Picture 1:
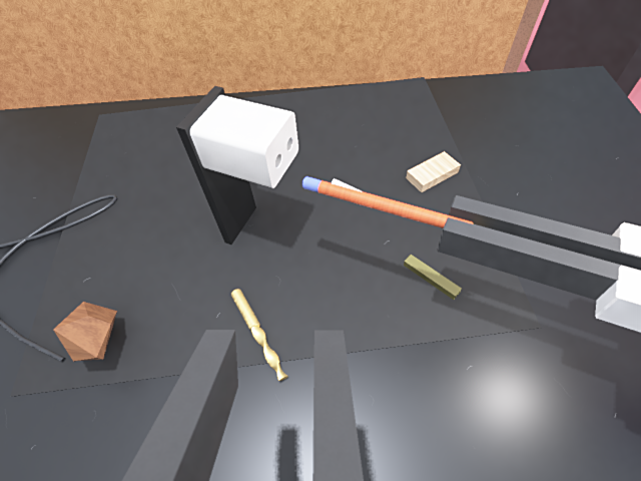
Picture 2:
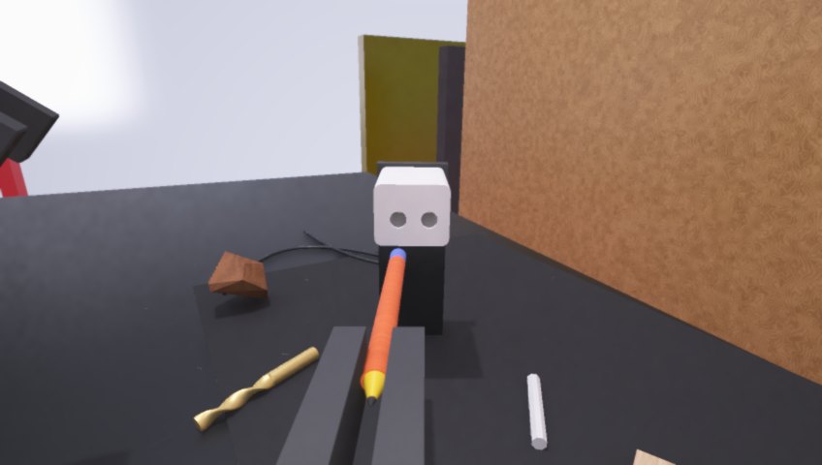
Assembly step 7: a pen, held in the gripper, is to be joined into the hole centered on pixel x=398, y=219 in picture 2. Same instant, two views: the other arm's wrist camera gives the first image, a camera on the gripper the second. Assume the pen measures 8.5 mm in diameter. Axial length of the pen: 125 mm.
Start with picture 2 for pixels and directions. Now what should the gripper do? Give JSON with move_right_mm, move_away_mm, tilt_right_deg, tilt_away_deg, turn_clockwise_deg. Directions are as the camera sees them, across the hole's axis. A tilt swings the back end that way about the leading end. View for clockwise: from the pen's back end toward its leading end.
{"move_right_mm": -2.2, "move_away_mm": -14.8, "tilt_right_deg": 2, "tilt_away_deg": 2, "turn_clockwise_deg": 0}
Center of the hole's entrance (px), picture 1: x=278, y=160
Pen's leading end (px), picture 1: x=304, y=182
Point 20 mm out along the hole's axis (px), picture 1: x=305, y=168
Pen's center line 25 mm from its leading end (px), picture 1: x=337, y=191
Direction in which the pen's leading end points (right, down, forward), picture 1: [-0.90, -0.30, 0.31]
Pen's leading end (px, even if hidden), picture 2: x=398, y=255
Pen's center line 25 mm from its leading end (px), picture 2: x=395, y=271
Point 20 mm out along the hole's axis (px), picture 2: x=396, y=230
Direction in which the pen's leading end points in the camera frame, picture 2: [0.00, -0.28, 0.96]
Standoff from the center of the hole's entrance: 17.9 mm
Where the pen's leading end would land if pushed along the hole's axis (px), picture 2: x=399, y=244
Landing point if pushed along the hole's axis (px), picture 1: x=281, y=175
